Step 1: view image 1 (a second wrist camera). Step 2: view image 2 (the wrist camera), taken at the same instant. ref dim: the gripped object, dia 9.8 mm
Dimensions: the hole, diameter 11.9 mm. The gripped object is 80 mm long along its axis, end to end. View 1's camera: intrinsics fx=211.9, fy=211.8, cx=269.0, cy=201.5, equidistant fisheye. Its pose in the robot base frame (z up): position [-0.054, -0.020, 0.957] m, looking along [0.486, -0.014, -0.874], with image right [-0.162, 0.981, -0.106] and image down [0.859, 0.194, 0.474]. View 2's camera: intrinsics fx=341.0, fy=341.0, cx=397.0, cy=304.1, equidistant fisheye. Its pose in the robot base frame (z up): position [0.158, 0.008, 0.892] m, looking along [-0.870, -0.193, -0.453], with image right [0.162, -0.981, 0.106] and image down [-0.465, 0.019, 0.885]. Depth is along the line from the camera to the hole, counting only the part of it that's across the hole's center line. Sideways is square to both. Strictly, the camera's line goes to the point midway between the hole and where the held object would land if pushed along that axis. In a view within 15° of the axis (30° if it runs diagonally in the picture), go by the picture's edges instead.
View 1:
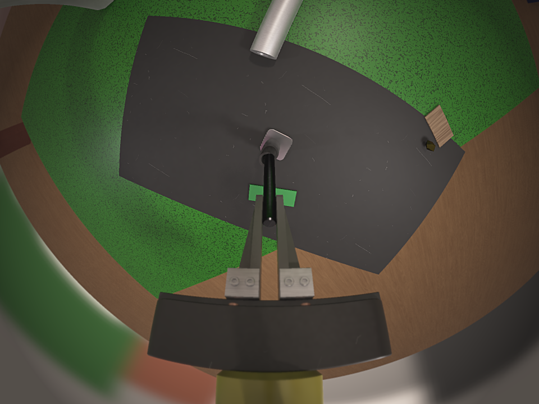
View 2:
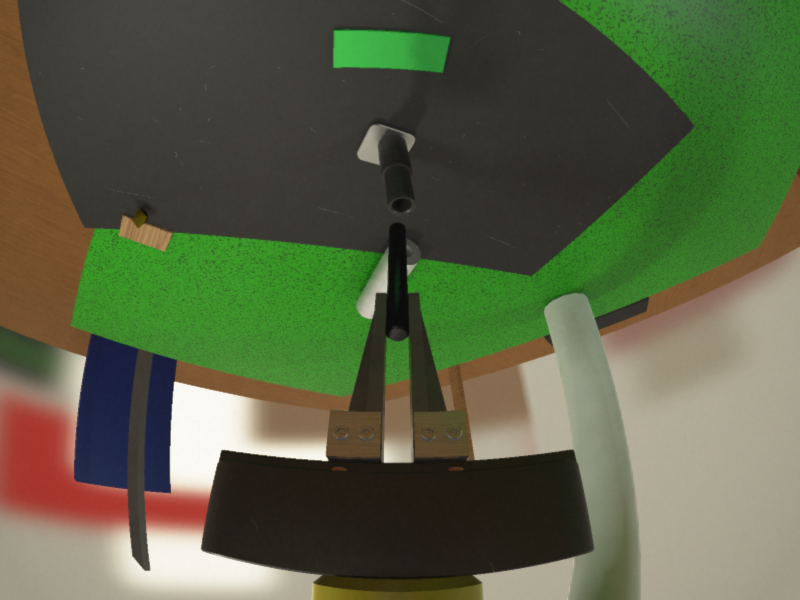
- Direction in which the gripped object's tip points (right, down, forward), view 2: [0.00, -0.72, 0.70]
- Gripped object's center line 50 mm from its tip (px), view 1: (269, 192)
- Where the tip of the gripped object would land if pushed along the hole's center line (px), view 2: (395, 214)
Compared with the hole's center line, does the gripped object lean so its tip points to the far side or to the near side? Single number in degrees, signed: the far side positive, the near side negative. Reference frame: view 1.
-14.2
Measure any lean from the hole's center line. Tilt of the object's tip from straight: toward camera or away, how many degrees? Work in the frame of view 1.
Toward, 14.2°
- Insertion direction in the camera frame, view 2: [-0.11, -0.88, 0.45]
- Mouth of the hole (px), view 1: (266, 160)
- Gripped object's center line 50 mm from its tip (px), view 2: (397, 285)
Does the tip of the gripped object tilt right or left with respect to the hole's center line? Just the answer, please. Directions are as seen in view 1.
Left
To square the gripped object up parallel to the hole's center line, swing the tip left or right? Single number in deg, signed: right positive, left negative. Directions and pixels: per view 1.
+11.5
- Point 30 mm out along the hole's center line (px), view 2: (408, 246)
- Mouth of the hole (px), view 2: (402, 206)
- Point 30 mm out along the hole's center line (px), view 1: (262, 169)
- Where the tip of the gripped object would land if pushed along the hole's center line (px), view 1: (270, 154)
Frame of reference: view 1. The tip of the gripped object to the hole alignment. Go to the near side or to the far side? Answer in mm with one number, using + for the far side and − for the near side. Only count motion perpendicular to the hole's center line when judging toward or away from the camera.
+7.6
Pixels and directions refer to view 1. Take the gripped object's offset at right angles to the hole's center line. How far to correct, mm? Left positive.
1.4 mm
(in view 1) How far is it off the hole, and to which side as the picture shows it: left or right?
1.4 mm to the right
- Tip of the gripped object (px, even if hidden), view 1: (269, 157)
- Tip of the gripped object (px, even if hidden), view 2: (397, 228)
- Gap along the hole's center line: 11.6 mm
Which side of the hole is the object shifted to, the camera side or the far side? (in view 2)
The far side, 6.1 mm.
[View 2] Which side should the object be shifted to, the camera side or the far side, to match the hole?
The camera side, 6.1 mm.
